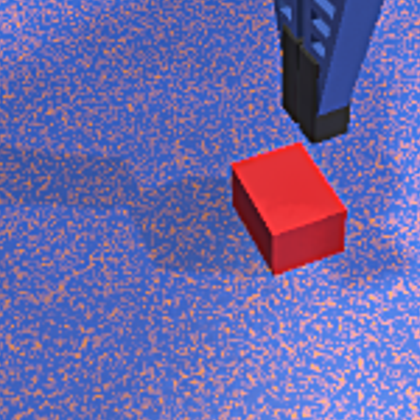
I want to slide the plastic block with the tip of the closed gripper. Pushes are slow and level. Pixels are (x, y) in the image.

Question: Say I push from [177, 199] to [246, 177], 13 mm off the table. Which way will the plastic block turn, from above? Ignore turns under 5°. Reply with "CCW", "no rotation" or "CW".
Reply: CW
